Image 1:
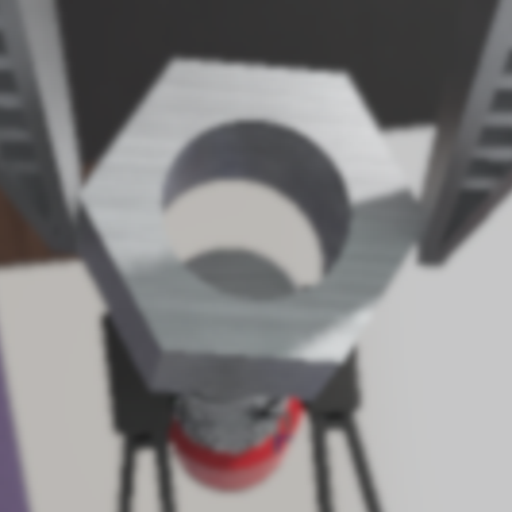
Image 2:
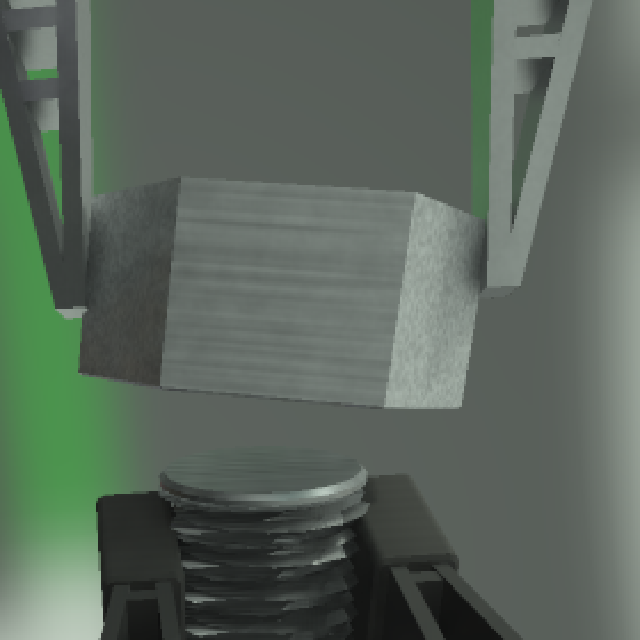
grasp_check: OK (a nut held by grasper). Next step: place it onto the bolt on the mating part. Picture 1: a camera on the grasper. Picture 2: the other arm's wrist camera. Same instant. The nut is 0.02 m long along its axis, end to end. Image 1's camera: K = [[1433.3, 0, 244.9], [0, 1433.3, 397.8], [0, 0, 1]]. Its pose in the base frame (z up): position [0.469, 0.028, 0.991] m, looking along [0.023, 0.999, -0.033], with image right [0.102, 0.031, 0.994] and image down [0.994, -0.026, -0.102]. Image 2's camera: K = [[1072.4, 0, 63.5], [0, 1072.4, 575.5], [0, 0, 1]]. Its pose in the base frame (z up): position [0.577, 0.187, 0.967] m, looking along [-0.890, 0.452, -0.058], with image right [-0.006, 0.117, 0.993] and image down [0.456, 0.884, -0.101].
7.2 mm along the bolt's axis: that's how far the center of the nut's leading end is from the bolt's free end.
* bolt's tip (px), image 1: (230, 325)
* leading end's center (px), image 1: (235, 261)
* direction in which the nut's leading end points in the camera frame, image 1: [-0.14, 0.24, 0.96]
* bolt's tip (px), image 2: (261, 467)
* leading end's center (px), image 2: (264, 391)
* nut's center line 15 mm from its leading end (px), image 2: (280, 258)
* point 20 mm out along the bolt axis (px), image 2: (261, 284)
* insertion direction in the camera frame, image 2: [0.06, 0.94, 0.33]
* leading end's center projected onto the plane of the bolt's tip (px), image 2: (264, 451)
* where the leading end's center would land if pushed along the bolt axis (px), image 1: (235, 272)
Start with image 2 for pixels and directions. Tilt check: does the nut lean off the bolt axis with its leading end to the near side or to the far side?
near side
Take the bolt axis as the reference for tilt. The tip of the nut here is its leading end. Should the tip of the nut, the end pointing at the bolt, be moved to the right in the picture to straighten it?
Yes
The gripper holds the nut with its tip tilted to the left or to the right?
The tip is tilted to the left.
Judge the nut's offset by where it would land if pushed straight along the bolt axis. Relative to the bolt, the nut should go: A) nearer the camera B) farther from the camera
A
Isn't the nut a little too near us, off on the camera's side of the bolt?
No
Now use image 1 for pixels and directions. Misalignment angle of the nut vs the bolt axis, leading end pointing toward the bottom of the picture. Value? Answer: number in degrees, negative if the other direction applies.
7.5
